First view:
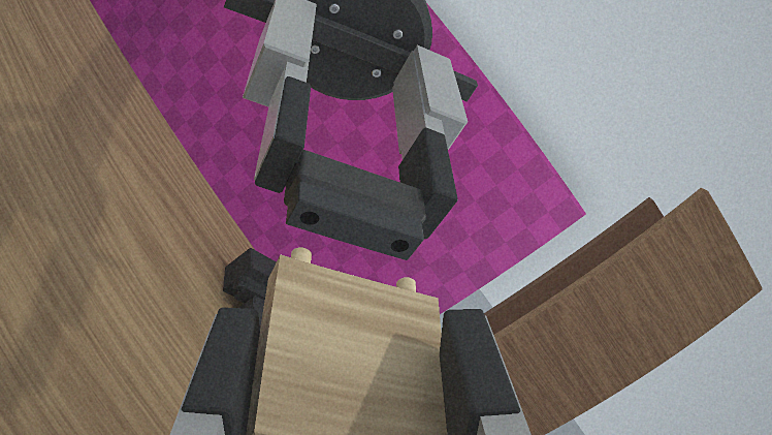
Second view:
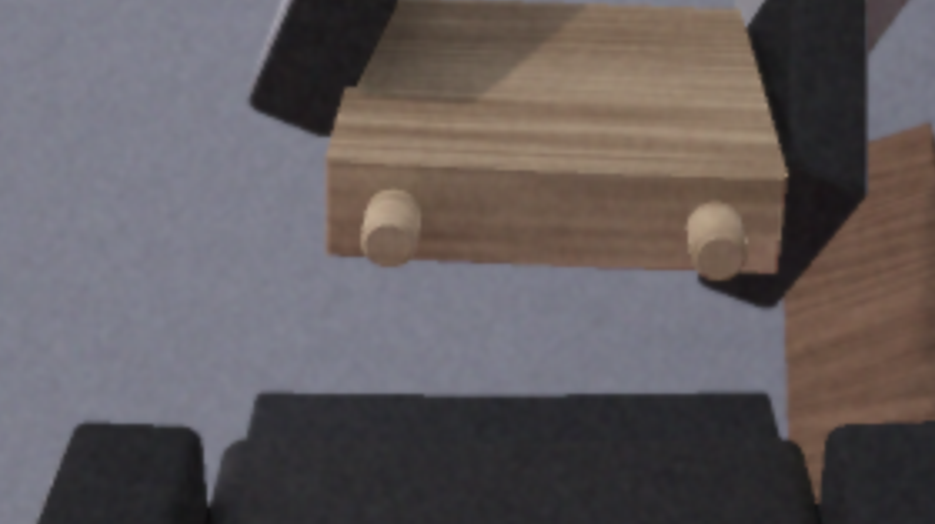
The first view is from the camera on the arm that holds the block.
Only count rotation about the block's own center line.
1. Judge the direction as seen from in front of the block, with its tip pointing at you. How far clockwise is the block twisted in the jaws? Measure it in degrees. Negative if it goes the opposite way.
-22
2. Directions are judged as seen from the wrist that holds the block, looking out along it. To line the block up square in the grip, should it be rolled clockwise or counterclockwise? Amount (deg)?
counterclockwise, 22°
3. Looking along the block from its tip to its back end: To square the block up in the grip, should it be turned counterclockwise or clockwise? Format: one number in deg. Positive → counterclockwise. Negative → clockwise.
-22
